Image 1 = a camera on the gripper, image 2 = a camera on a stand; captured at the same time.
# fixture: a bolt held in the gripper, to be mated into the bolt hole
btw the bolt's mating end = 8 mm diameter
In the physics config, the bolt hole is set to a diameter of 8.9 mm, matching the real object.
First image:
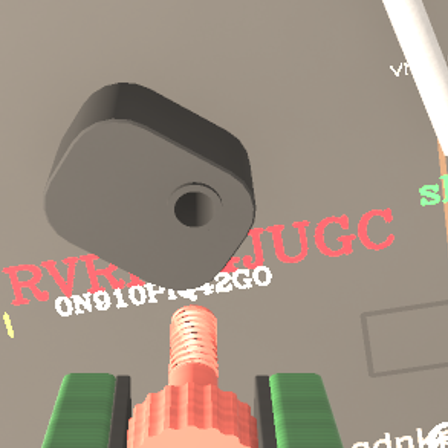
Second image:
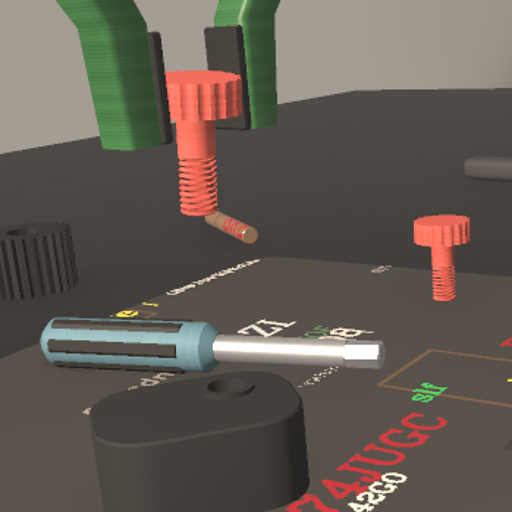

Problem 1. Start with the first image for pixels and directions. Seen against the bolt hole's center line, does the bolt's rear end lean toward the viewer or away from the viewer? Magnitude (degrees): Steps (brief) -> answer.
If it were straight, the bolt would be seen about 39° from end-on
It's seen about 46° from end-on
Its rear end leans 46 - 39 = 7° away from the viewer, so its tip points toward the viewer
=> away, 7°
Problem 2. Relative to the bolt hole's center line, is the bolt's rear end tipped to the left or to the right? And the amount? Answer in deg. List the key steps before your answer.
Tip at [193, 321]
20 mm back along its center line: [192, 424]
If it were straight, that would be at [194, 413]
The difference has a component of 1.1 px to the left
At about 6.74 px/mm, that's 1.1 / 6.74 = 0.2 mm
Its rear end leans asin(0.2 / 20) = 1° that way, so its tip points to the right
=> left, 1°
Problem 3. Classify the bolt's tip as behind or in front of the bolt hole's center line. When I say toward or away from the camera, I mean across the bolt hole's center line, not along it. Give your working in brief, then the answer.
The first image: tip at [193, 321], bolt hole at [194, 209]
The second image: tip at [199, 211], bolt hole at [227, 385]
Let g be the gap along the axis, d the offset away from the first image's camera, and s the offset to the right in the first image
s ≈ -0.2 mm
In the first image it looks 18.5 mm out along the axis: 0.53 g + 0.85 d = 18.5
In the second image it looks 37.1 mm out along the axis: 0.94 g - 0.27 d + 0.22 s = 37.1
Solving: g = 38.8 mm, d = -2.4 mm
=> in front
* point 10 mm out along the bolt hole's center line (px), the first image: [194, 236]
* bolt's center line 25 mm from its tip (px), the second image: [193, 90]
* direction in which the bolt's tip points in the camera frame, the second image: [-0.01, 0.92, 0.40]
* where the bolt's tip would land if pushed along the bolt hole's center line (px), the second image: [218, 383]
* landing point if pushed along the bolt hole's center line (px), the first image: [193, 198]
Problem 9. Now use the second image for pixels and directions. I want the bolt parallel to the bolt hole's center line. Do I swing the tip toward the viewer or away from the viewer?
toward
